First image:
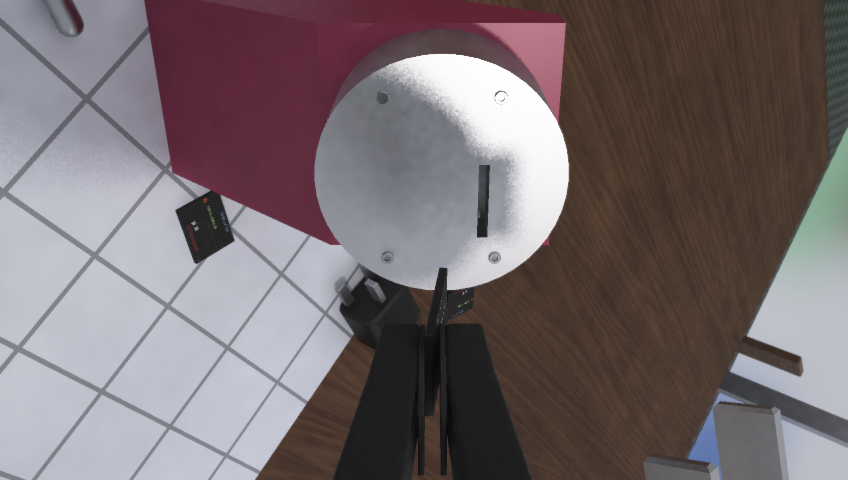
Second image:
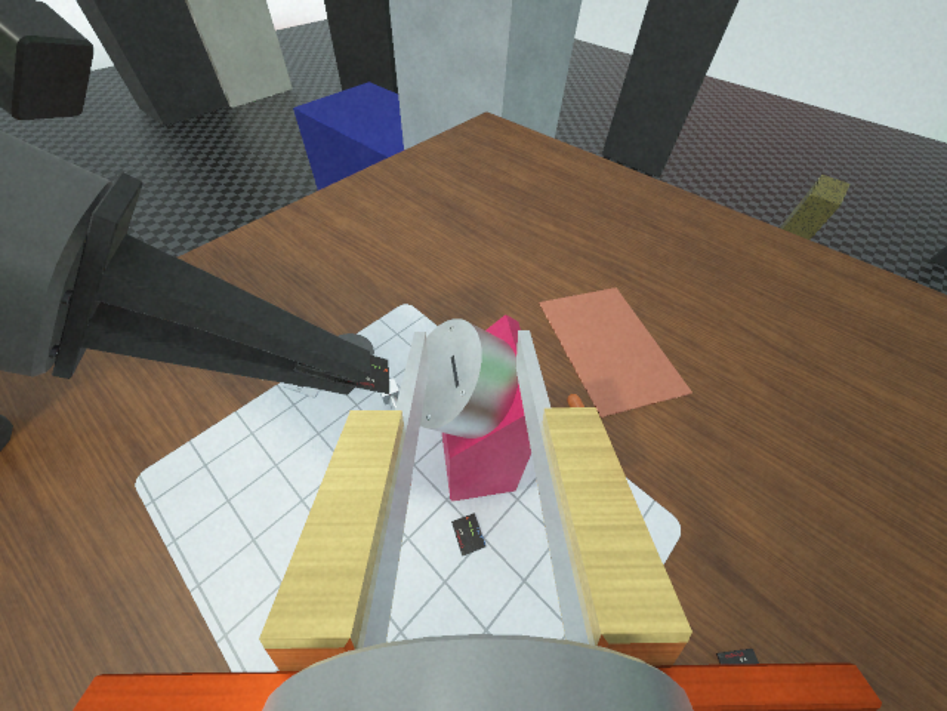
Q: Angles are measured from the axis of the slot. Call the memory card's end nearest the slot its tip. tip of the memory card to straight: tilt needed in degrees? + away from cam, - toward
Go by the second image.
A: +5°
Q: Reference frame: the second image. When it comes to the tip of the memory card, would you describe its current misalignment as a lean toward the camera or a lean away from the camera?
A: Toward
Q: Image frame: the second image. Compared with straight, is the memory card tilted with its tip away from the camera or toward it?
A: It's tilted with its tip toward the camera.
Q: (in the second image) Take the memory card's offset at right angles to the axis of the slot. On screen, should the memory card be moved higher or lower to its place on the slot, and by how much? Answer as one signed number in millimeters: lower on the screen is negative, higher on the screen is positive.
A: +17.4 mm
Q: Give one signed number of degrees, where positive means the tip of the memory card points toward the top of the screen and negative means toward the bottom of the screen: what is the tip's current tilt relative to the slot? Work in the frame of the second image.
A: 5
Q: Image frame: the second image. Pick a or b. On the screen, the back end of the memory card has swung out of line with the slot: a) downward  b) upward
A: a
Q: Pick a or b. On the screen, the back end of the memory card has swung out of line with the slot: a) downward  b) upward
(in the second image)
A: a
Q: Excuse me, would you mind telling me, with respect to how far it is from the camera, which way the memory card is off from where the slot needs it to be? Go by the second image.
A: Too far from the camera
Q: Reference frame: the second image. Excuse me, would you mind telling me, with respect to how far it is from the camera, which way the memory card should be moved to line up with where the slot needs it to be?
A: Nearer the camera
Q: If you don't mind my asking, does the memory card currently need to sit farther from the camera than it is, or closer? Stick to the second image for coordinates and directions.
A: closer
